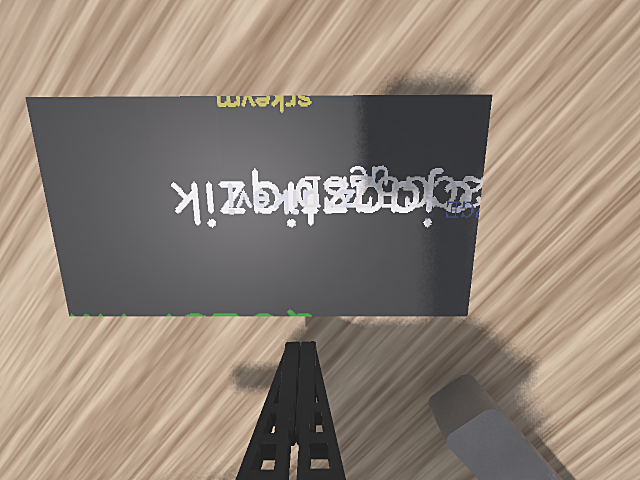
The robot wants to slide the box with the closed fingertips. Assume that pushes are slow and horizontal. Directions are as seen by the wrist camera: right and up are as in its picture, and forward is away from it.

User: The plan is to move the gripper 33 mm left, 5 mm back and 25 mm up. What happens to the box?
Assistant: It slides, and turns clockwise by about 10° (seen from above).
